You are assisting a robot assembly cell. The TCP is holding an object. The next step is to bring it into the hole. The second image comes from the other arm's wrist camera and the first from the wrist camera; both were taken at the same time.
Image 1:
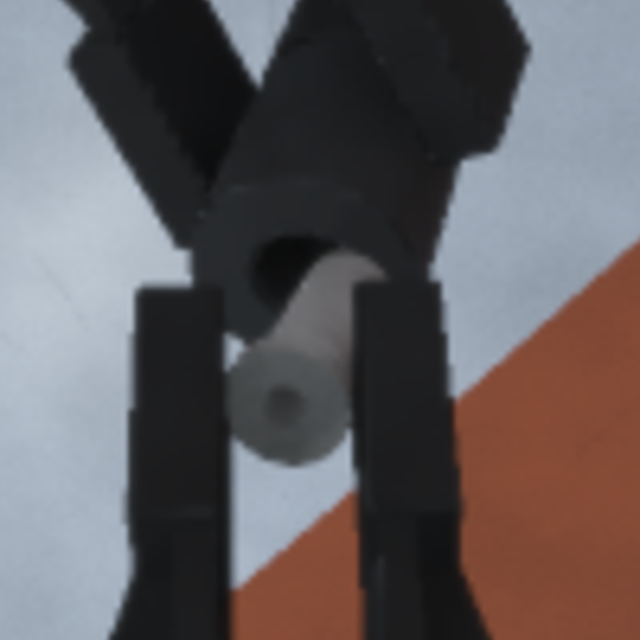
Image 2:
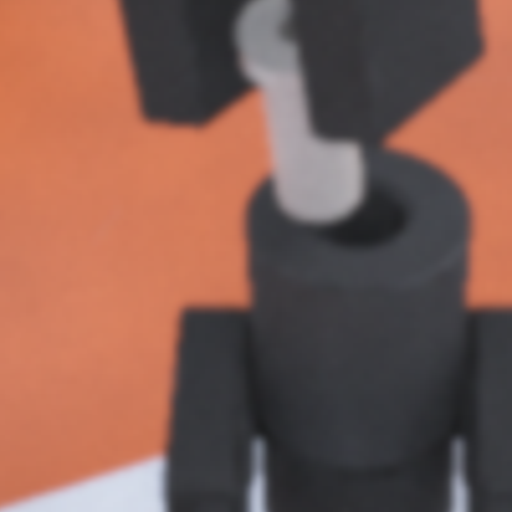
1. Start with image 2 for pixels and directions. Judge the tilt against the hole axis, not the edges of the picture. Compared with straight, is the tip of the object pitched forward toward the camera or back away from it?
The tip is pitched back away from the camera.

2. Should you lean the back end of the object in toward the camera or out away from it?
away

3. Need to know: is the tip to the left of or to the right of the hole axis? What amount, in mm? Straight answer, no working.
left, 3.2 mm

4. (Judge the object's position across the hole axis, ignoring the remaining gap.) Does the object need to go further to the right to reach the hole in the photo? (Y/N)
Y

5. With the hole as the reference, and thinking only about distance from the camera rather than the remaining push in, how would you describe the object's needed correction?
Closer to the camera

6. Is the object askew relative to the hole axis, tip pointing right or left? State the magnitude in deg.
right, 3°

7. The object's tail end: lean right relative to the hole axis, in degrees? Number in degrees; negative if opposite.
-3
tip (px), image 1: (348, 293)
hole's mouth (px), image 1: (303, 278)
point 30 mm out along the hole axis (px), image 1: (208, 545)
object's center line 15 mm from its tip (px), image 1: (298, 382)
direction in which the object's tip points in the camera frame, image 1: [0.25, -0.38, 0.89]
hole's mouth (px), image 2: (358, 211)
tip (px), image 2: (319, 188)
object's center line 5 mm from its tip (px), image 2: (314, 148)
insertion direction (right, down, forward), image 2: [0.00, 0.75, 0.67]
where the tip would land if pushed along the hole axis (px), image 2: (319, 196)
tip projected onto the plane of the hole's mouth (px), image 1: (350, 286)
